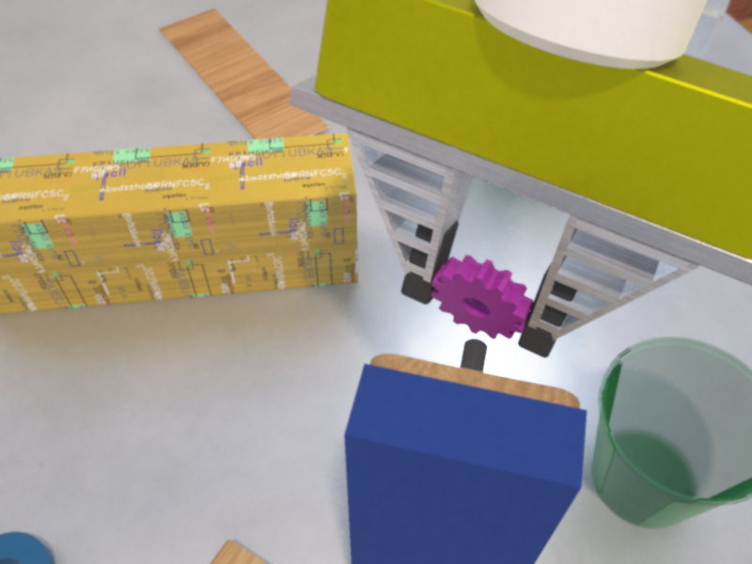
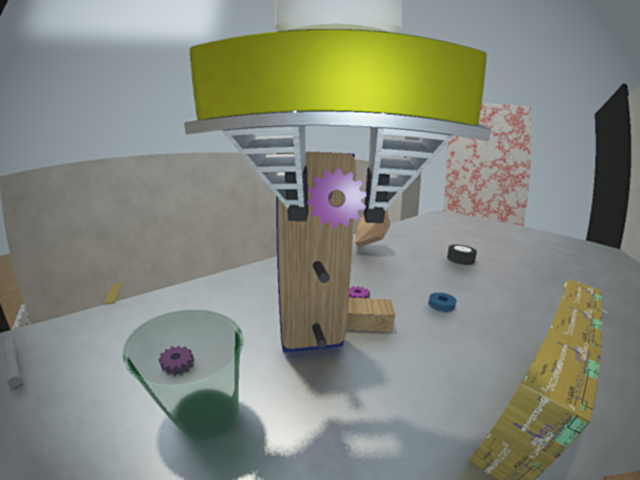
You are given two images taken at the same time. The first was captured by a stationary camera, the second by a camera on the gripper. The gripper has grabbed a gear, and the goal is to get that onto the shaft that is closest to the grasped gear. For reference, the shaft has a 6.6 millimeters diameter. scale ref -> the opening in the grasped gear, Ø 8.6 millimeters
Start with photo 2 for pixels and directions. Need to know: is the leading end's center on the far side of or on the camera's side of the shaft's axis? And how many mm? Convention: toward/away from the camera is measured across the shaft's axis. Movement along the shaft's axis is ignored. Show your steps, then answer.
Photo 2: leading end at (336, 197), shaft at (327, 194)
Photo 1: leading end at (476, 307), shaft at (476, 344)
Let g be the gap along the axis, d the offset away from photo 2's camera, and s the offset downward in photo 2
s ≈ -0.2 mm
In photo 2 it looks 5.0 mm out along the axis: 0.25 g + 0.97 d = 5.0
In photo 1 it looks 10.1 mm out along the axis: 0.84 g - 0.19 d - 0.51 s = 10.1
Solving: g = 12.3 mm, d = 2.0 mm
=> Far side, 2.0 mm
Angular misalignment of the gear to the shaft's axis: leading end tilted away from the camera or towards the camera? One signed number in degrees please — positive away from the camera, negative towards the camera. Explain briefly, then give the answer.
Leading end at (336, 197)
10 mm back along its center line: (336, 198)
If it were straight, that would be at (342, 200)
The difference has a component of 5.5 px towards the camera
At about 2.04 px/mm, that's 5.5 / 2.04 = 2.7 mm
Its back end leans asin(2.7 / 10) = 16° that way, so its leading end points away from the camera
=> 16
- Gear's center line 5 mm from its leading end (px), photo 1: (483, 294)
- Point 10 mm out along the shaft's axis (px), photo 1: (481, 314)
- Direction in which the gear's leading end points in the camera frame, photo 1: [-0.48, 0.74, -0.48]
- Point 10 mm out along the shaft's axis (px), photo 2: (331, 196)
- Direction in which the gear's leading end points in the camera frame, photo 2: [0.05, -0.20, 0.98]
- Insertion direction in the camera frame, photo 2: [-0.21, -0.26, 0.94]
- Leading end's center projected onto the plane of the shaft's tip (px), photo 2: (330, 195)
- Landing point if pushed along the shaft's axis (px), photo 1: (469, 343)
